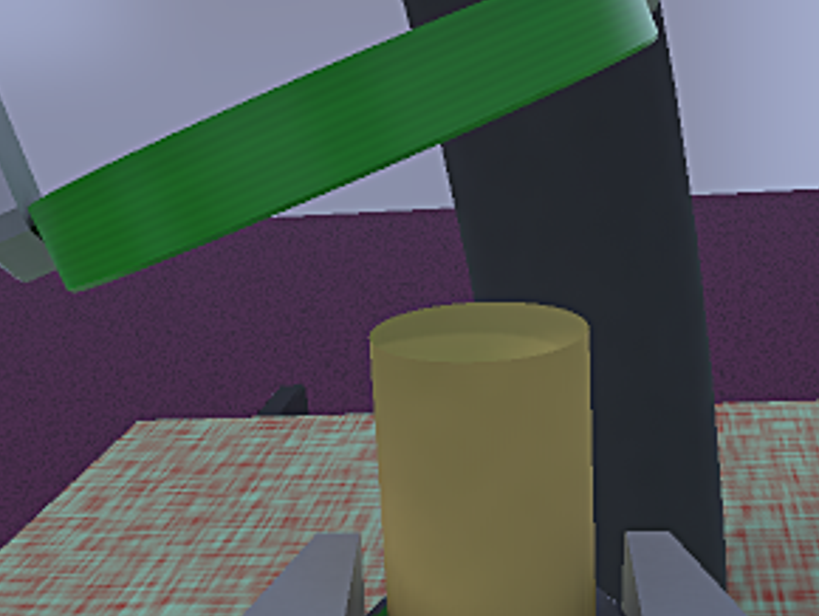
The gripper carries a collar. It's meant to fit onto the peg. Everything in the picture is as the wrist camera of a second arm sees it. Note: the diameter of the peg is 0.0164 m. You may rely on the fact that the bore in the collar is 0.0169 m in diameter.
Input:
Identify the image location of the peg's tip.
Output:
[479, 329]

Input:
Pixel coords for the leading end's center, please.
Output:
[367, 162]

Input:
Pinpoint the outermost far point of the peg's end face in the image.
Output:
[473, 302]

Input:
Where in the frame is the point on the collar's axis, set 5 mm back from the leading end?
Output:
[333, 86]

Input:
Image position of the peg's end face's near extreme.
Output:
[484, 361]

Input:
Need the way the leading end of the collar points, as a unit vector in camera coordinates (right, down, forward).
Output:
[0.39, 0.91, 0.15]

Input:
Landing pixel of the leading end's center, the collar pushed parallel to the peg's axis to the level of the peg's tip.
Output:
[382, 396]

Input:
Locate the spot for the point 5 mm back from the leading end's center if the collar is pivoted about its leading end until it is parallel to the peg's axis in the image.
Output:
[361, 79]

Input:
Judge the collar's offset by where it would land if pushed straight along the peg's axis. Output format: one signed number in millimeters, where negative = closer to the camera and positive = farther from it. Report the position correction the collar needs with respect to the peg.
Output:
14.4

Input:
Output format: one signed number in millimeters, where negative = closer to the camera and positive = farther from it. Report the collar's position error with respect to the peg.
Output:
-14.4

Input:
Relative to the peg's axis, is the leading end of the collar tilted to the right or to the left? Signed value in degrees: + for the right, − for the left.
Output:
+20

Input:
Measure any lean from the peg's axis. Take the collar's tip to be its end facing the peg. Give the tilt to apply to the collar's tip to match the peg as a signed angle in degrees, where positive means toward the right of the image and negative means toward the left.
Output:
-20°

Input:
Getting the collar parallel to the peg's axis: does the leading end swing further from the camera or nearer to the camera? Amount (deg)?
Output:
further, 5 deg

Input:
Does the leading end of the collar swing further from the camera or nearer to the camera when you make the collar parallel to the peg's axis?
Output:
further

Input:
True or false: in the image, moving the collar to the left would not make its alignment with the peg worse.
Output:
False

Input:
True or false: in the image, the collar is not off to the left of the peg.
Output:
False
